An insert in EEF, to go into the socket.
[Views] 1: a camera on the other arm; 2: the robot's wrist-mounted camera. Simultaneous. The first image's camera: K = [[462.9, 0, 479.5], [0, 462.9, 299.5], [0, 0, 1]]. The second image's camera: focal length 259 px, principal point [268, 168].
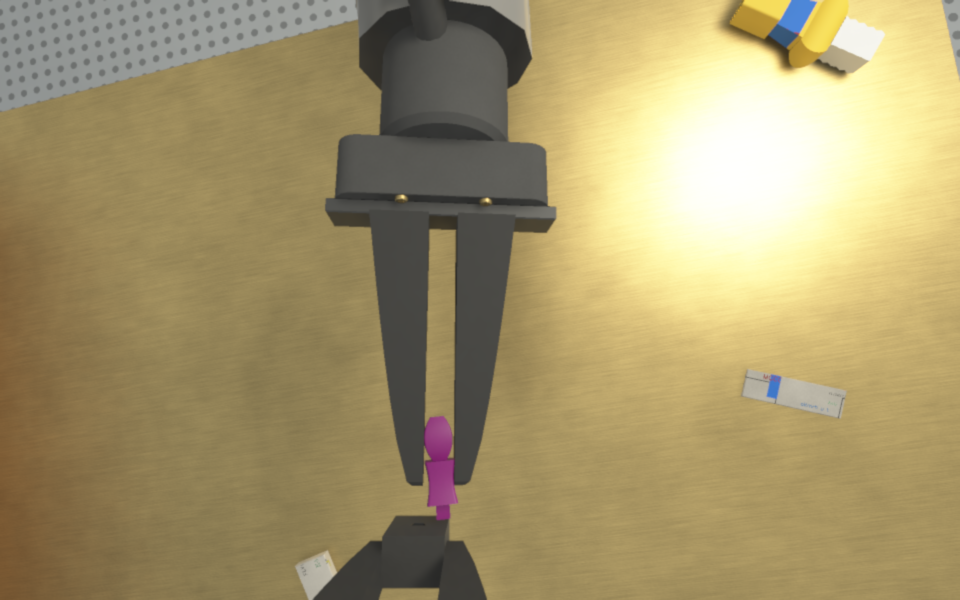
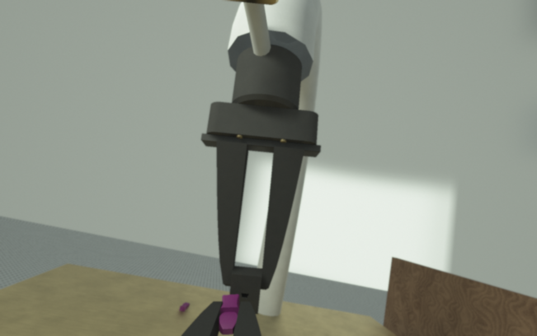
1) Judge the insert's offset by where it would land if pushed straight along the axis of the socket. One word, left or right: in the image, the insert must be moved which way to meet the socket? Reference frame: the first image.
left

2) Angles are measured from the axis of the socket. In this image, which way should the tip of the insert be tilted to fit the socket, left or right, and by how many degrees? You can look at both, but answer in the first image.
Left, 5 degrees

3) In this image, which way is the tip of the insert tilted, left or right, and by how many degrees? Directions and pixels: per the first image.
Right, 5 degrees

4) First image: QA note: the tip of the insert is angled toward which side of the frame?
Right

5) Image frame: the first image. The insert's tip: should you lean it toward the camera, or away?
away

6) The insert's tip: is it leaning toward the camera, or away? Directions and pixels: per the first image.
toward
